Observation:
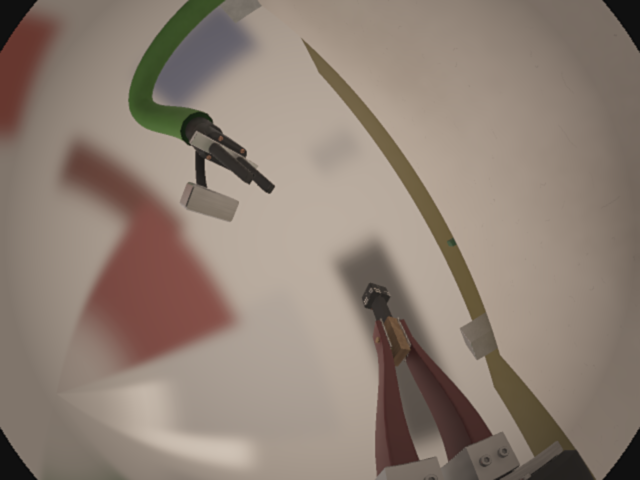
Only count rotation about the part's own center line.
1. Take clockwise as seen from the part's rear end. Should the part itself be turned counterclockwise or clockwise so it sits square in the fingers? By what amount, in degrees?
19.0° counterclockwise
